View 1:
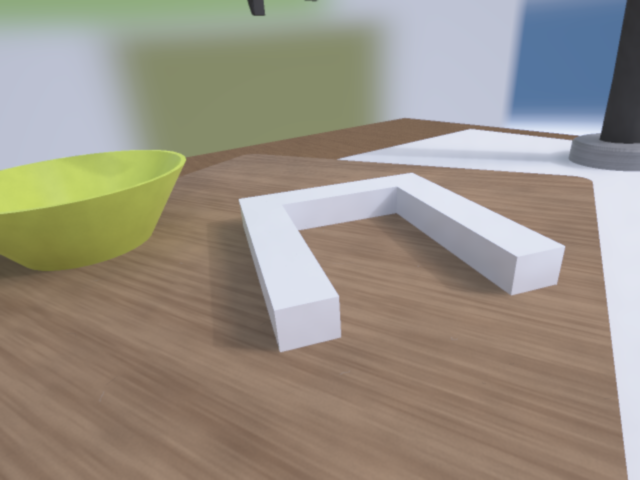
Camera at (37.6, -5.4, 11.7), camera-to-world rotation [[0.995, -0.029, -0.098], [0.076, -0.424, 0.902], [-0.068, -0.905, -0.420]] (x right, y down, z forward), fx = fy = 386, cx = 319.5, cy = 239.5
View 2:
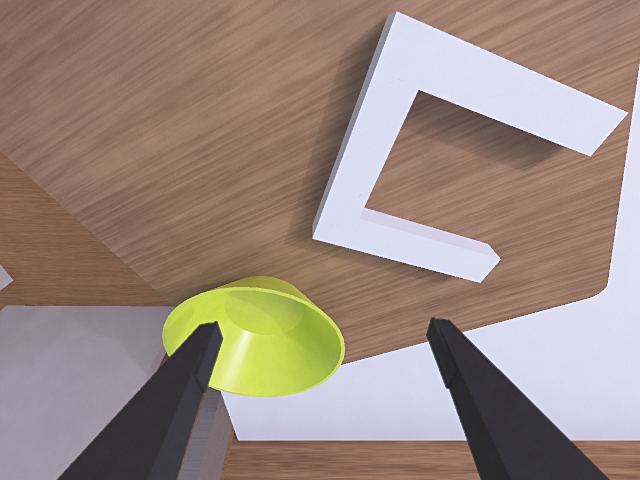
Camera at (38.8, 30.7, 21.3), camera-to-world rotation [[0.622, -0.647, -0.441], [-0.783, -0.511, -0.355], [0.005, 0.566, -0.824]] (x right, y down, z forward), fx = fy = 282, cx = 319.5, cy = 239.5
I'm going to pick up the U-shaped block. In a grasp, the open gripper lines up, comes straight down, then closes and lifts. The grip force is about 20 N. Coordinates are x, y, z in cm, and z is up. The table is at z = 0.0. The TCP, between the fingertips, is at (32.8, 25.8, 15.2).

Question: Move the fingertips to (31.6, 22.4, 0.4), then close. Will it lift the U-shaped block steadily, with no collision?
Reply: Yes

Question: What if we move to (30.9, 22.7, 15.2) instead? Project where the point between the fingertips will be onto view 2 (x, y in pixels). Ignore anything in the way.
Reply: (353, 382)

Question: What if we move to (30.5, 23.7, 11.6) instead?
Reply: (325, 307)

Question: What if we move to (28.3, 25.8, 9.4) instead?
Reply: (273, 284)

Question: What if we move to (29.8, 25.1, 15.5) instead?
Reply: (286, 381)

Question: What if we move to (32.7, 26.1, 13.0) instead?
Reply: (312, 279)

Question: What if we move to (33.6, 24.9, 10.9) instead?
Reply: (347, 249)

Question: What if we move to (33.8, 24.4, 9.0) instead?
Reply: (354, 229)
